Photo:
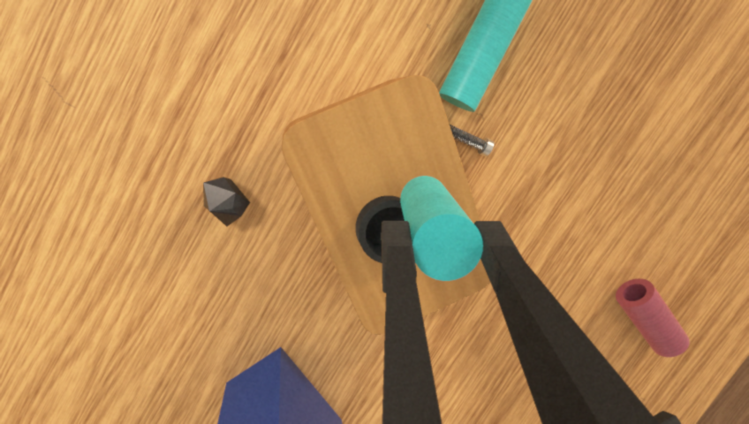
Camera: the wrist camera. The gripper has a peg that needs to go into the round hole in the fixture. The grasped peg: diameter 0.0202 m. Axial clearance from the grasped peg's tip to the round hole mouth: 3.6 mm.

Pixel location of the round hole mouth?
[391, 232]

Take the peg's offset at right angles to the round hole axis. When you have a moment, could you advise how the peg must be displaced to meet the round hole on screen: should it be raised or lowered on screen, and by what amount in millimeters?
Lowered, 15.5 mm

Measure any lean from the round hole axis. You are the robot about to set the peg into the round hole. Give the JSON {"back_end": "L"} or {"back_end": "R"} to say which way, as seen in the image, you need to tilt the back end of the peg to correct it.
{"back_end": "R"}

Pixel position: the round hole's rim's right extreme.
[417, 231]

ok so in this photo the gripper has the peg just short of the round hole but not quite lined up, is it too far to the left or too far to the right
too far to the right

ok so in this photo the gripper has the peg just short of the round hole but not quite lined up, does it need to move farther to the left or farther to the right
farther to the left

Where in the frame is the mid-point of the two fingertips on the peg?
[440, 230]

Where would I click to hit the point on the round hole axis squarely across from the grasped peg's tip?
[393, 235]

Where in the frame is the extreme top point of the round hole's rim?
[392, 207]

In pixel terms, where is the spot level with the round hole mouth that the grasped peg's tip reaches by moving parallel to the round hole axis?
[421, 197]

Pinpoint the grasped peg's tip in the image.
[423, 199]

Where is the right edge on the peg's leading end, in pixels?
[447, 199]

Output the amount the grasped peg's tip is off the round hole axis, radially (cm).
2.04 cm
